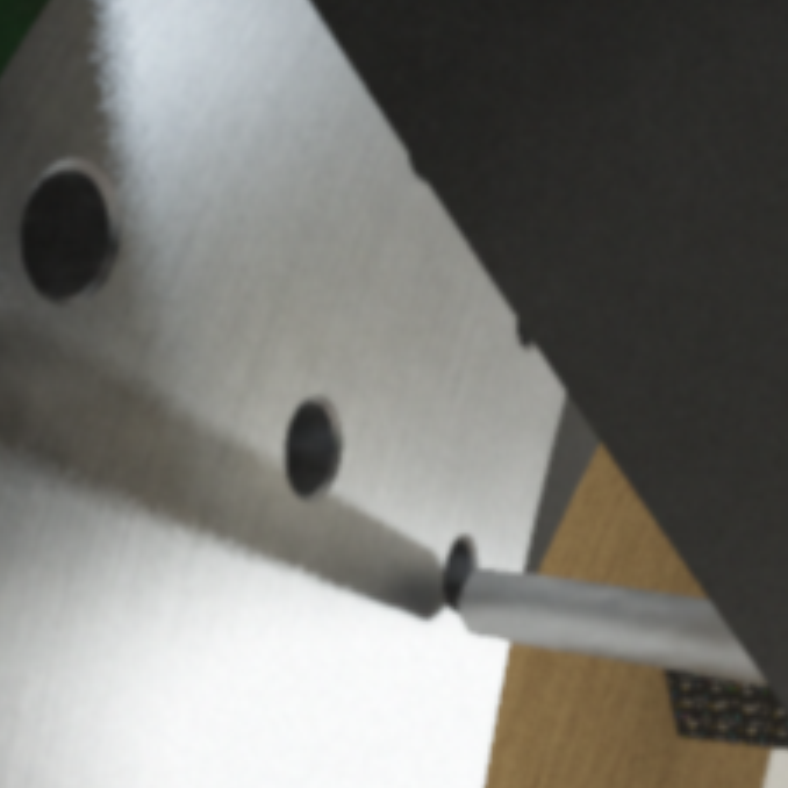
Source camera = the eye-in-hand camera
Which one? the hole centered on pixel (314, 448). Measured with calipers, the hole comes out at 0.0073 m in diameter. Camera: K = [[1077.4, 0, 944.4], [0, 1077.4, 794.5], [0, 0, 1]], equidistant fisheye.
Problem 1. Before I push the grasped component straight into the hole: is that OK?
Not yet. Swing the grasped component's back end 2.7 degrees up in the image and 7.3 degrees away from the camera, pivoting on its tip. Move the grasped component 12.5 mm up in the image and 27.8 mm toward the camera. Then slide it straight in.
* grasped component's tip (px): (469,600)
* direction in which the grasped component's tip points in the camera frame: [-0.98, -0.19, 0.10]
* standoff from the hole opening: 1.7 mm
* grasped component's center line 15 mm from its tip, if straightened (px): (608,612)
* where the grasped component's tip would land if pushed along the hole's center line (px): (454,599)
